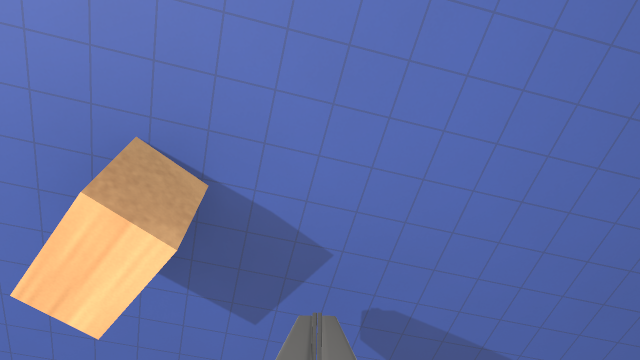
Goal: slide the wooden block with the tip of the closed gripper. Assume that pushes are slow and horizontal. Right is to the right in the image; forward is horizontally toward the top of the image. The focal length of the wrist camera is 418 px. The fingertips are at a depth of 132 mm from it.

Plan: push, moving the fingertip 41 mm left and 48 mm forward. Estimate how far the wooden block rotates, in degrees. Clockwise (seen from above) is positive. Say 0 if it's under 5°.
-41
